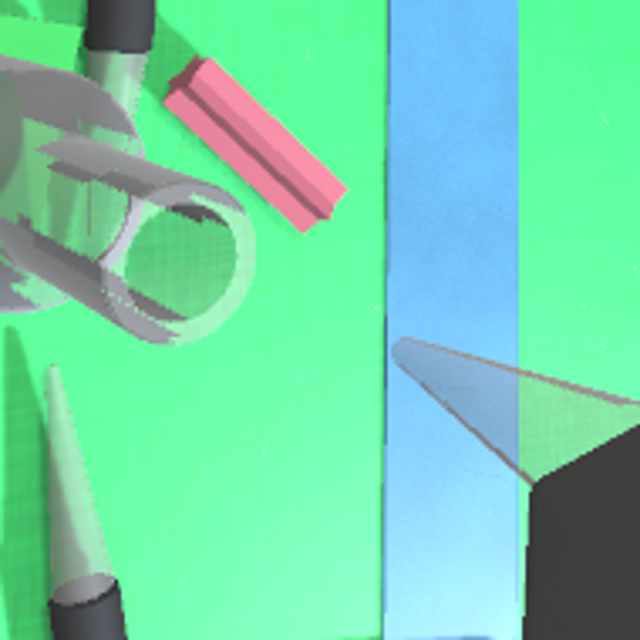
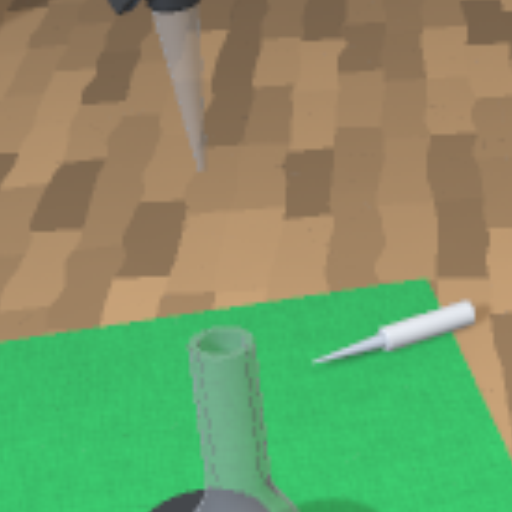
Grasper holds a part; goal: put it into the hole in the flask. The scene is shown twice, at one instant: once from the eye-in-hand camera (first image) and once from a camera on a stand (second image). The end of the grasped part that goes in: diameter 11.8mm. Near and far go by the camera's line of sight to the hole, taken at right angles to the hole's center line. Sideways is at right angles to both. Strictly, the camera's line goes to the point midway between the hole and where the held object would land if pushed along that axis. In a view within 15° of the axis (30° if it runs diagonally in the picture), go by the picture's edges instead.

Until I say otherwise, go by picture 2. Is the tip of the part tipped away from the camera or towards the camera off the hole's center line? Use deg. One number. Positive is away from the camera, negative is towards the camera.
-1

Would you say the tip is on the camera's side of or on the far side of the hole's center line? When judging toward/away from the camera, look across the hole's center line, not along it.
Camera's side

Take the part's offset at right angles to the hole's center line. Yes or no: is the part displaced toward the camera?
Yes

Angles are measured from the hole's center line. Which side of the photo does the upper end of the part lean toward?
The left.

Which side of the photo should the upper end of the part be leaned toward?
The right.
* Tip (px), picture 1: (402, 350)
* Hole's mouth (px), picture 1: (182, 262)
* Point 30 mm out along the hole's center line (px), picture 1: (289, 313)
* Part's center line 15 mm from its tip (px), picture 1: (486, 396)
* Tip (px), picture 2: (202, 169)
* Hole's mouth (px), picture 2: (221, 341)
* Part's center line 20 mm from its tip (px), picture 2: (190, 96)
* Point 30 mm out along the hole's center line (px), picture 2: (208, 242)
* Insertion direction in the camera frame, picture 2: [0.07, 0.87, 0.48]
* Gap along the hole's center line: 51 mm
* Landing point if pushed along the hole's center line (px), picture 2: (224, 344)
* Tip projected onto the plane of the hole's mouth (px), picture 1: (194, 254)
